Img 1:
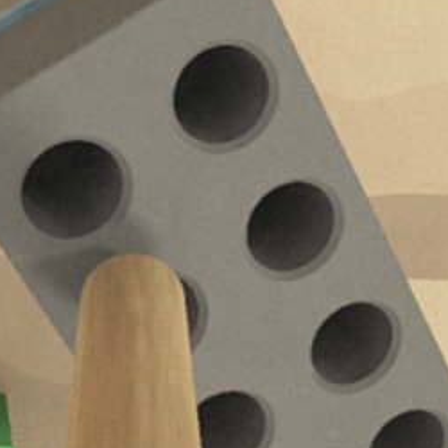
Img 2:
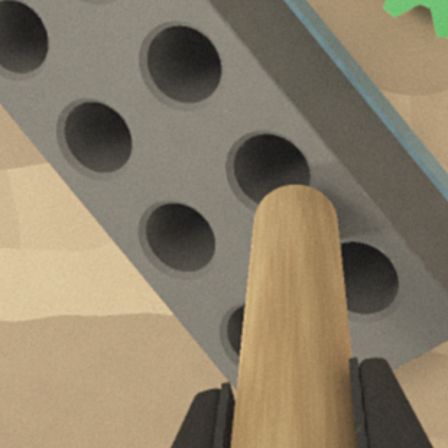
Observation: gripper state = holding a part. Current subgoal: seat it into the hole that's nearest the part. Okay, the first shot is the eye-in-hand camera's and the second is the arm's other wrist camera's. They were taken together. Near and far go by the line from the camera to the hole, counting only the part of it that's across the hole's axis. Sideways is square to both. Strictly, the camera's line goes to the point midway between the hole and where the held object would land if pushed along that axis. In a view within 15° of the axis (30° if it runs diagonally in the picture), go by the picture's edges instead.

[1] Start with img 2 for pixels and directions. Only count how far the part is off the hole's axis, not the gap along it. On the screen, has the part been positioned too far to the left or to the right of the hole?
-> It has been positioned too far to the right.

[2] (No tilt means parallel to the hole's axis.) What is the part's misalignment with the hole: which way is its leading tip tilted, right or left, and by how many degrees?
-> Left, 13.7 degrees

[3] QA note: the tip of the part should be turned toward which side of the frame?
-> Right

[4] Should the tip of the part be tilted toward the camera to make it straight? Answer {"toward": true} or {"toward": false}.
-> {"toward": true}

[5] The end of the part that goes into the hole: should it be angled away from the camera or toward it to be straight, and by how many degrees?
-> Toward the camera, 10.9°

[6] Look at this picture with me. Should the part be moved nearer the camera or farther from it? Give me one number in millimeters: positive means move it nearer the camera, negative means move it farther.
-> +2 mm
